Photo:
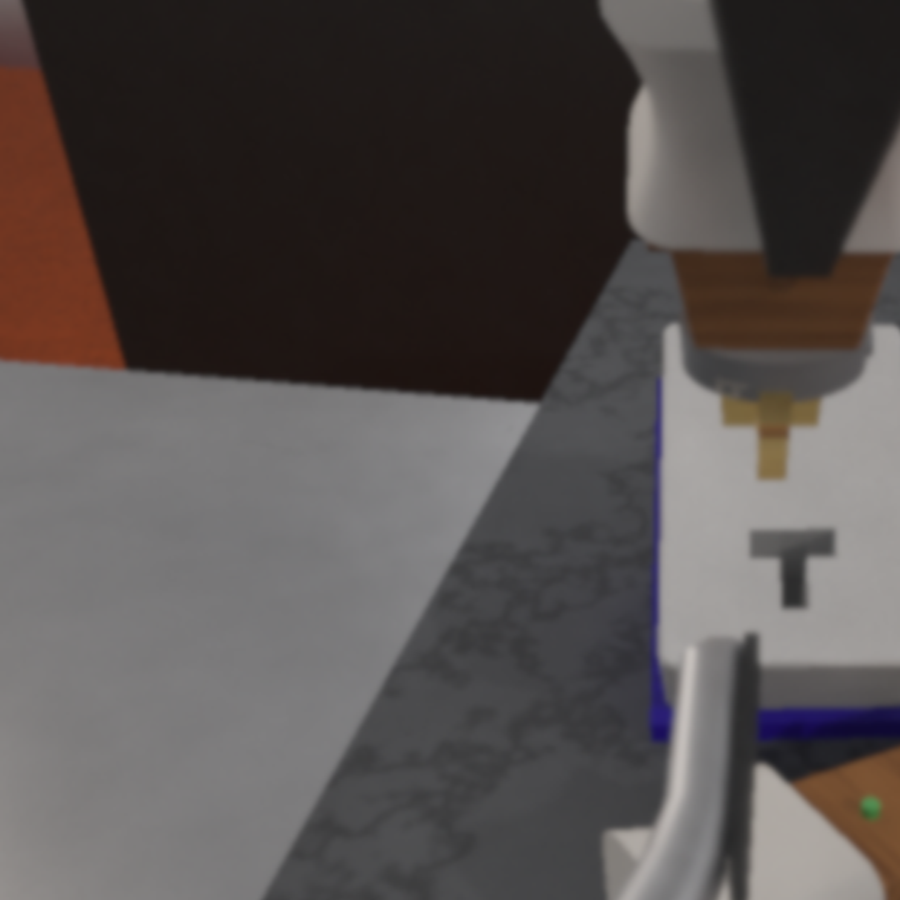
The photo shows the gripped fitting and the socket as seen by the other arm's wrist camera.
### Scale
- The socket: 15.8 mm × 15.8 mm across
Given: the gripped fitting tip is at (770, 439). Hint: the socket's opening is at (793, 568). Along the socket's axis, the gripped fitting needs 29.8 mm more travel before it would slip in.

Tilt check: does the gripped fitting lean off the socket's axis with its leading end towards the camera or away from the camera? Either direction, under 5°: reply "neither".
neither
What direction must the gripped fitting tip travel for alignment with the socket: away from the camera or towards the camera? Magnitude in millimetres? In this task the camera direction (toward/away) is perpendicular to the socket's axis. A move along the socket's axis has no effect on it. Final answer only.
towards, 8.5 mm
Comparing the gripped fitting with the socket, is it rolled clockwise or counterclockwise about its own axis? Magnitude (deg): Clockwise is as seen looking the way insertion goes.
0°
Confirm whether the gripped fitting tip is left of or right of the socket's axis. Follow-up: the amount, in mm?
left, 5.7 mm
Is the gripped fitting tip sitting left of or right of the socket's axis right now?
left
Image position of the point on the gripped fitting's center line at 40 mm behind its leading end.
(778, 290)
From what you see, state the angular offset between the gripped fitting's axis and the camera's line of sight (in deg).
28°
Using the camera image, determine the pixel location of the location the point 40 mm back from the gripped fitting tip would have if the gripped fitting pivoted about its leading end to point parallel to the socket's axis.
(778, 279)
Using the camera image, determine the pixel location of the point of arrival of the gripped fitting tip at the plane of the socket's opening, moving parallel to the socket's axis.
(766, 523)
